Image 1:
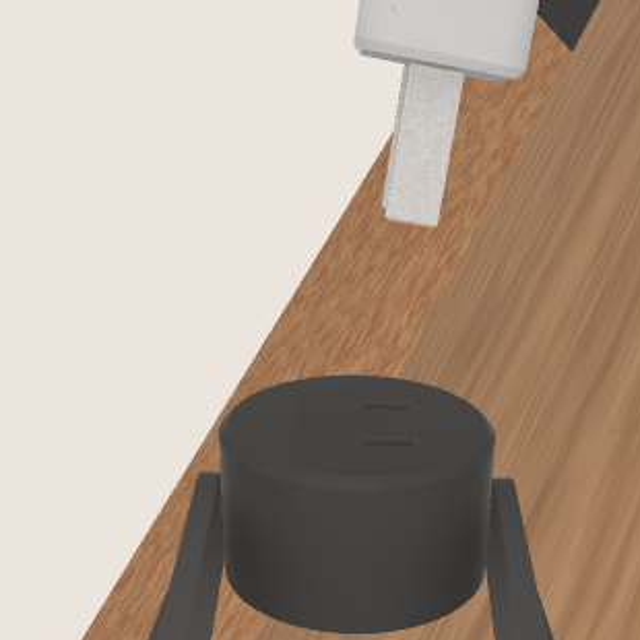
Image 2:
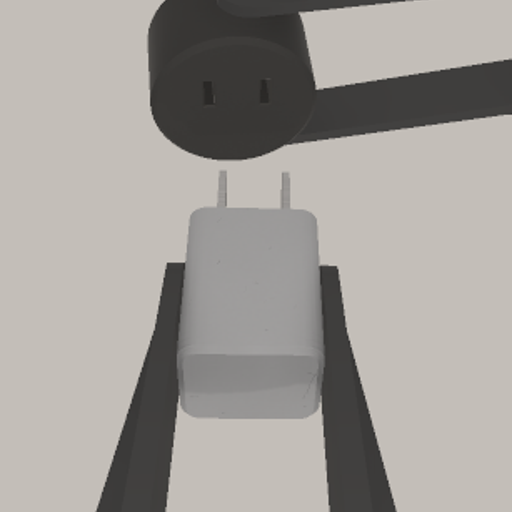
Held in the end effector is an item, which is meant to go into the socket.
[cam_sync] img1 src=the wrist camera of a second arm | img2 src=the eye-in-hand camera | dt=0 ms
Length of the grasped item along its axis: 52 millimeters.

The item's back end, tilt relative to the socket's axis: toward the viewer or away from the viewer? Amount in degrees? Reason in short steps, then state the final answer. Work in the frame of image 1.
If it were straight, the item would be seen about 78° from end-on
It's seen about 85° from end-on
Its back end leans 85 - 78 = 7° away from the viewer, so its tip points toward the viewer
So: Away, 7 degrees
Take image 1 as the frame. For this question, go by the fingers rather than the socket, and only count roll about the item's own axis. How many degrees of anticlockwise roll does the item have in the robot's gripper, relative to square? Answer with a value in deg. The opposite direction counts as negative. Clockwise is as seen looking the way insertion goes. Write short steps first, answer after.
Across its tip, its midline runs from (382, 213) to (432, 221)
Square in the fingers, that would run from (382, 213) to (432, 221)
So it's rolled about 0°
So: 0
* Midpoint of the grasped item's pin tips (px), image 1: (407, 217)
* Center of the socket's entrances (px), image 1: (387, 422)
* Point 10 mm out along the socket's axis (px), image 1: (389, 353)
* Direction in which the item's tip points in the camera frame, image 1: [-0.18, 0.93, 0.33]
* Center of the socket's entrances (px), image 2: (237, 93)
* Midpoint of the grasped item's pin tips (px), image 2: (254, 182)
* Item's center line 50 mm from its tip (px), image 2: (250, 377)
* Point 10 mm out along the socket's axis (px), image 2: (241, 125)
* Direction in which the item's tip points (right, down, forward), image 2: [-0.04, -0.72, 0.69]
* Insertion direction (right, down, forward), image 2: [-0.14, -0.81, 0.57]
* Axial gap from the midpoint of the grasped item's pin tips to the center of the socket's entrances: 28.4 mm
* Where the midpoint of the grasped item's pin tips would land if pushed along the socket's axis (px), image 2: (241, 87)
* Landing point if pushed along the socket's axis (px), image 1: (400, 425)
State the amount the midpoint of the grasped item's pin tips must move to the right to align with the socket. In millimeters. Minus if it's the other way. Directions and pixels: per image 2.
-1.1
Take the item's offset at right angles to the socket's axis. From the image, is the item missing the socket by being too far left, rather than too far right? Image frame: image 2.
No
